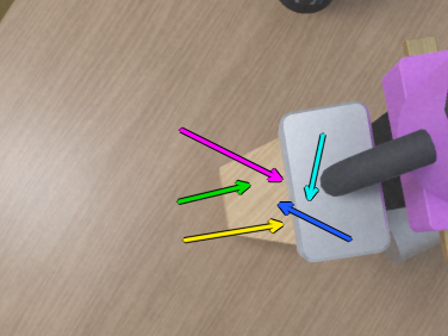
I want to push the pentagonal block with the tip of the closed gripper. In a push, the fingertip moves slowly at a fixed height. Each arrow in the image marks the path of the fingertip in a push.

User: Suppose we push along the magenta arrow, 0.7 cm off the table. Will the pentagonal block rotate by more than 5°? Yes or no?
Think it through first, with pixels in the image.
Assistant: The push goes from [181, 130] to [280, 179].
In the image, it goes mostly right.
The center of mass is at [268, 195].
The push's line passes above the center of mass.
Pushing right, above the center of mass, turns it clockwise.
Answer: Yes
